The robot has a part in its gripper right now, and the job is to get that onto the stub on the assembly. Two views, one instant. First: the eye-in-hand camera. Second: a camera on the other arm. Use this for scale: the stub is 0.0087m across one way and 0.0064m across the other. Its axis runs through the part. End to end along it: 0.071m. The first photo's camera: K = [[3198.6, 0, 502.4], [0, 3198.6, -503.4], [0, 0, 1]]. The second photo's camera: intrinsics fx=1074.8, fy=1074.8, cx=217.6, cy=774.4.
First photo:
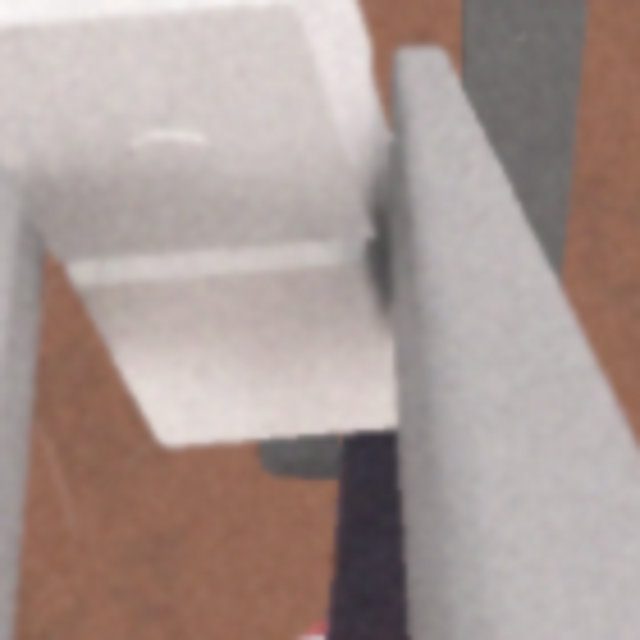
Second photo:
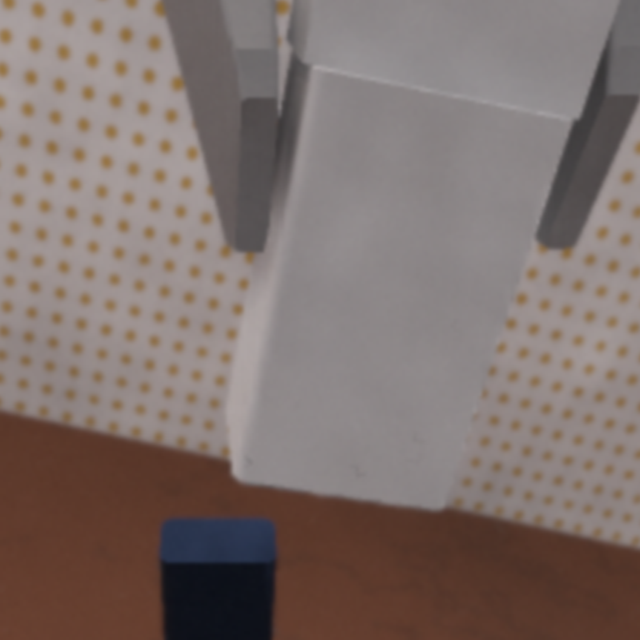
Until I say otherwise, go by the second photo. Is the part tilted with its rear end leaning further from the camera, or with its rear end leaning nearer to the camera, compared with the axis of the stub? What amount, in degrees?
further, 4 degrees
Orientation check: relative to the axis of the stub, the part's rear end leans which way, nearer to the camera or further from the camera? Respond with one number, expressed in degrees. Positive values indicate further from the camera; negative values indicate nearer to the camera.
4
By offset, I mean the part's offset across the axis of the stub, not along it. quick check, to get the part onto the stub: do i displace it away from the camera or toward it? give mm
toward the camera, 5 mm
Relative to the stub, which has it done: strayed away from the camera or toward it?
away
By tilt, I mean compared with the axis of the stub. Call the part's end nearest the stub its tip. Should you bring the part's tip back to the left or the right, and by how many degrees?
The right, 10°
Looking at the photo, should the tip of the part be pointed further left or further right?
It should be pointed further right.
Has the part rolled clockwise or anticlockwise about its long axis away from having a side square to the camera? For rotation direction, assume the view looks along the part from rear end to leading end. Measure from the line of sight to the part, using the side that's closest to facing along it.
anticlockwise
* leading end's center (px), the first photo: (288, 327)
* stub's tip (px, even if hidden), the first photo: (428, 290)
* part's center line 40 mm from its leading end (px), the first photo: (163, 26)
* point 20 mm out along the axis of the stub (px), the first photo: (447, 137)
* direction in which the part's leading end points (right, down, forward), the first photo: [0.10, 0.58, 0.81]
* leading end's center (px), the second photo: (329, 459)
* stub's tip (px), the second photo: (218, 539)
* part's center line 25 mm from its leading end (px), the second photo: (426, 74)
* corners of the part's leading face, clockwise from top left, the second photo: (224, 409), (412, 439), (445, 514), (233, 483)
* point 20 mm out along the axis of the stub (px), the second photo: (218, 259)
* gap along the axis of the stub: 4 mm
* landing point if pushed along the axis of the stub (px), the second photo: (325, 509)
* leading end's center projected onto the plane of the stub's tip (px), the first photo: (287, 357)
